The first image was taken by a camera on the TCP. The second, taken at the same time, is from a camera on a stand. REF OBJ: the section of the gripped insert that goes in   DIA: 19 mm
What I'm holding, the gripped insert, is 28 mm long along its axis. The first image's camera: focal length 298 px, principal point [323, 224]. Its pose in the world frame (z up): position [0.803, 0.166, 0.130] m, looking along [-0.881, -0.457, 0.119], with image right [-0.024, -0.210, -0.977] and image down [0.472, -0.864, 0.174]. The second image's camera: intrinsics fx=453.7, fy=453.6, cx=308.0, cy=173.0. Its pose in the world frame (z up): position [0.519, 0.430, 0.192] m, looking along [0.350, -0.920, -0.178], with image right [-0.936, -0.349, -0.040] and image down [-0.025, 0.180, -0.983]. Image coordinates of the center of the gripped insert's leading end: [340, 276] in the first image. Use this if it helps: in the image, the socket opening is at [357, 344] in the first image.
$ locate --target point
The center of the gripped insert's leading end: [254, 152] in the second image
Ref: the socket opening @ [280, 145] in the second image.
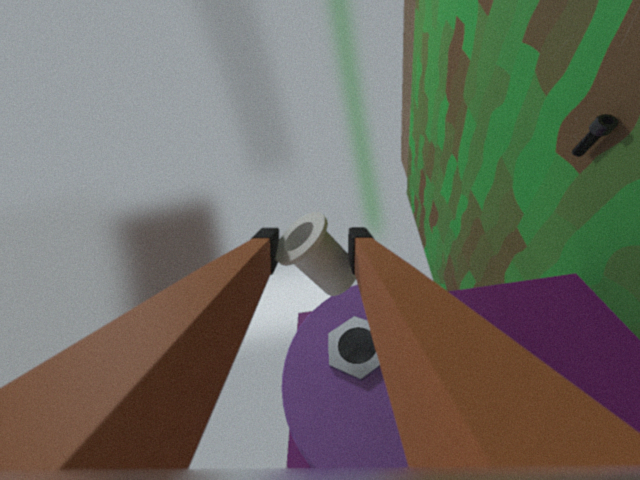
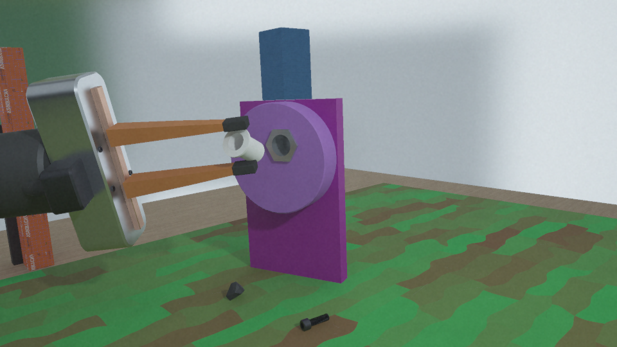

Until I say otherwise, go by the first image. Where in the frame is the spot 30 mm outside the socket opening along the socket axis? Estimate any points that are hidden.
[347, 308]
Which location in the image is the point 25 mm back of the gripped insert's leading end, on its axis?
[304, 241]
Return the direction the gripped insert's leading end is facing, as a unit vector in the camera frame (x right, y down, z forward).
[0.60, 0.65, 0.46]
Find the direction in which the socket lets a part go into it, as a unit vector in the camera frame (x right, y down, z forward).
[0.21, 0.79, 0.58]
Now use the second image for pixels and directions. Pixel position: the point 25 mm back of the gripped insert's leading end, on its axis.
[238, 143]
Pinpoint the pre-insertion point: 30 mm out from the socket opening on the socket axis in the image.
[263, 149]
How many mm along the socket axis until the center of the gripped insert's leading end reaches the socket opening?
47.7 mm
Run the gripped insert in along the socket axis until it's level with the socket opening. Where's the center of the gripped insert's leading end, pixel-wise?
[284, 145]
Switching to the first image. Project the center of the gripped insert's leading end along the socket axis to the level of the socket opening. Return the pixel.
[356, 338]
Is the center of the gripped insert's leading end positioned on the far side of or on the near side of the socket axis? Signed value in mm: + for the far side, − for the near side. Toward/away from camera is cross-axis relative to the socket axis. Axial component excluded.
3.5
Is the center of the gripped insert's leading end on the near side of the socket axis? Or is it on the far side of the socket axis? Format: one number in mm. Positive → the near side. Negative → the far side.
-3.5
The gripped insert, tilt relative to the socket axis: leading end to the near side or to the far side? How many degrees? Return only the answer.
Near side, 4°
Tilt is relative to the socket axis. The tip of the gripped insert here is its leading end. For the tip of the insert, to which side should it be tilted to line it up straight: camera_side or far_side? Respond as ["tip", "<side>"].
["tip", "far_side"]
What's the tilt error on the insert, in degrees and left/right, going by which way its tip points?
25° right
